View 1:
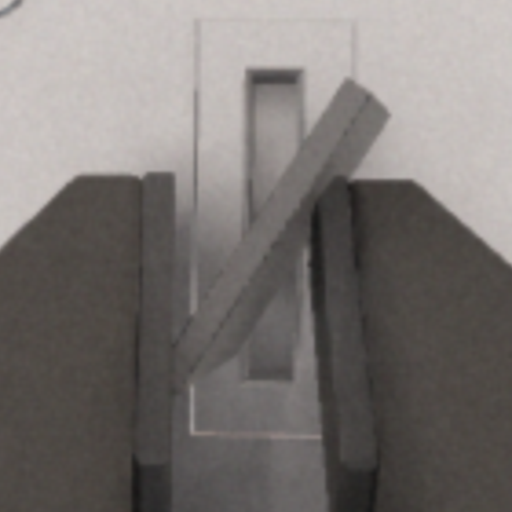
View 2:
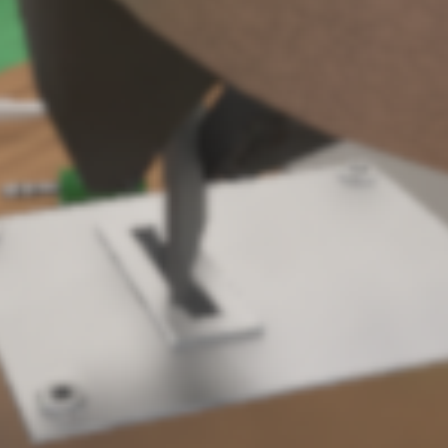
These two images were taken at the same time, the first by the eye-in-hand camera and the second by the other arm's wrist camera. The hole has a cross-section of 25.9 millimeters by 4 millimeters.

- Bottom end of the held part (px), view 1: (303,229)
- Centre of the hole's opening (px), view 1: (272,227)
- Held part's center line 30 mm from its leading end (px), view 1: (264,236)
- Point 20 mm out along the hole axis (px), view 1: (269,232)
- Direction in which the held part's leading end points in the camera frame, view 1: [0.22, 0.03, 0.98]
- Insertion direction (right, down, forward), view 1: [0.13, 0.03, 0.99]
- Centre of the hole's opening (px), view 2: (173,268)
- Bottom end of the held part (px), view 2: (189,261)
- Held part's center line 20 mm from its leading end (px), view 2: (186,143)
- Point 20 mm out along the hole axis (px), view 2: (180,148)
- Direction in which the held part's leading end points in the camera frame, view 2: [0.11, 0.81, 0.57]
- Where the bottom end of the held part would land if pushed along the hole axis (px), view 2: (189,266)
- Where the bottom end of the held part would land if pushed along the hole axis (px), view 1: (303,228)

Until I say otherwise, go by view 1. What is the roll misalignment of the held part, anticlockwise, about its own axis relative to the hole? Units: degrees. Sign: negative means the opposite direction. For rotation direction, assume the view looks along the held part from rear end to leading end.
-32

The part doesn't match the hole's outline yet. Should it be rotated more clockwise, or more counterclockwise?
It should be rotated more counterclockwise.

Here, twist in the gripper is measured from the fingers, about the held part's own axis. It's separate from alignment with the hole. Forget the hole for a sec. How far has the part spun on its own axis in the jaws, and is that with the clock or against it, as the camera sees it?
32 degrees with the clock

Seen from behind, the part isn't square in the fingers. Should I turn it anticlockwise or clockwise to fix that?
anticlockwise

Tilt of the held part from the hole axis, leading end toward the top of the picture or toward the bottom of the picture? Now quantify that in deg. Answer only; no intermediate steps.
0 deg

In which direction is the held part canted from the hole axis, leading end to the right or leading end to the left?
Right
